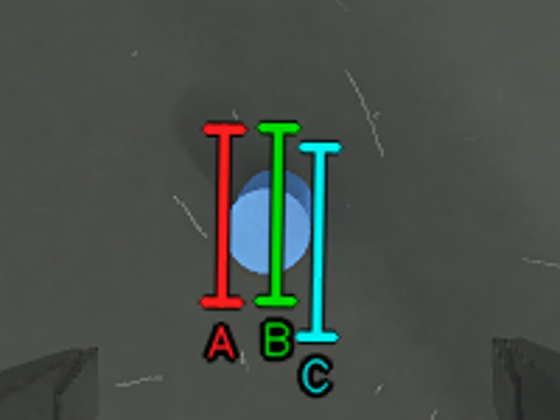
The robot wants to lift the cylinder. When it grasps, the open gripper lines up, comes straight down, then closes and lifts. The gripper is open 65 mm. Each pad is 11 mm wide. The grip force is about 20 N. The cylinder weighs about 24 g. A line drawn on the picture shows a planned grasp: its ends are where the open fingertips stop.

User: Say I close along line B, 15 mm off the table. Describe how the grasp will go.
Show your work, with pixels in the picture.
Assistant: Open fingertips: (275, 301) and (278, 127)
Way in: clear.
The fingers overlap it by 23 mm from their tips.
Width at the pads: 29 mm
Once gripped, the pads press on it head-on.
Weight: about 24 g
Center of mass: (272, 218), 2 mm horizontally from the middle of where it's gripped
The pads can hold that.
Answer: It's held firmly, and lifts cleanly.
